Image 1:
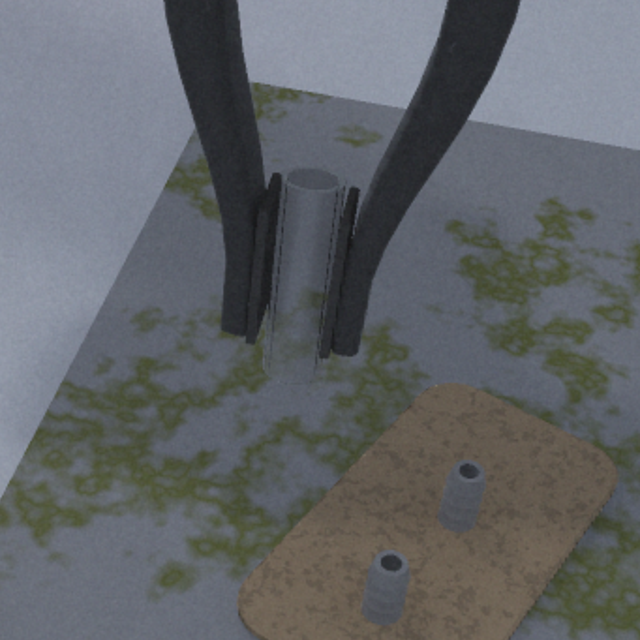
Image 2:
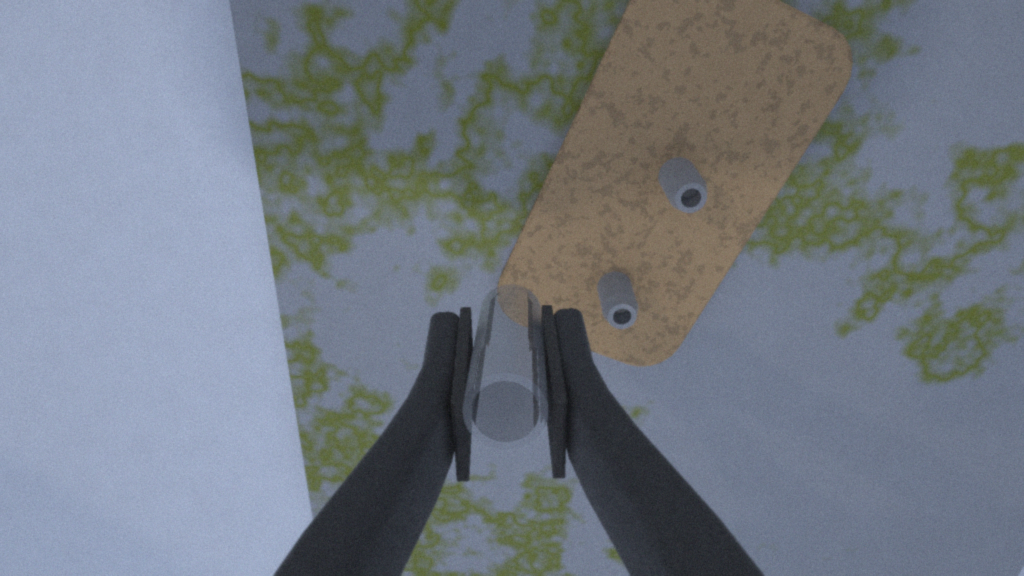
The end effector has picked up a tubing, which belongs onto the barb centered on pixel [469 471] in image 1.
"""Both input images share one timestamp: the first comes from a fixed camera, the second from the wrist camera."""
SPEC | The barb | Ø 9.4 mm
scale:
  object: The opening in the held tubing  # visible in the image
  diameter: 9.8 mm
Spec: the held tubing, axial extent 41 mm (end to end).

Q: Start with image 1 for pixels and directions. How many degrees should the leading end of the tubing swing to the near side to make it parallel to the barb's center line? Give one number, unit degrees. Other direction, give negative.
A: -10

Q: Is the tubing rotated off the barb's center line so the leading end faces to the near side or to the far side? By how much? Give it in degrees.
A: 10 degrees to the near side

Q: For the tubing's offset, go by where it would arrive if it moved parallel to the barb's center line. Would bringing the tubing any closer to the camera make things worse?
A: Yes

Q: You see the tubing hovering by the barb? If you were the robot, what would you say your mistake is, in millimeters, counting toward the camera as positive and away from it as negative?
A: +11.5 mm

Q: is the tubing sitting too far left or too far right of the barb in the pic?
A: too far left

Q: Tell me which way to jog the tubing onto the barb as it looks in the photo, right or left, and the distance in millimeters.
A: Right, 41.8 millimeters
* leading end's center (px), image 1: (292, 369)
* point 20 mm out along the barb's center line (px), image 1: (485, 407)
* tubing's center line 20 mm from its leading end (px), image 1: (301, 282)
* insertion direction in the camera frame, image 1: [-0.06, 0.66, 0.75]
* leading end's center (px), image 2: (510, 313)
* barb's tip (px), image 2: (691, 198)
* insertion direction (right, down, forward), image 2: [0.01, -0.47, 0.88]
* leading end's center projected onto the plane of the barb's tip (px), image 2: (511, 246)
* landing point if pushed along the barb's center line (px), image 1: (281, 474)
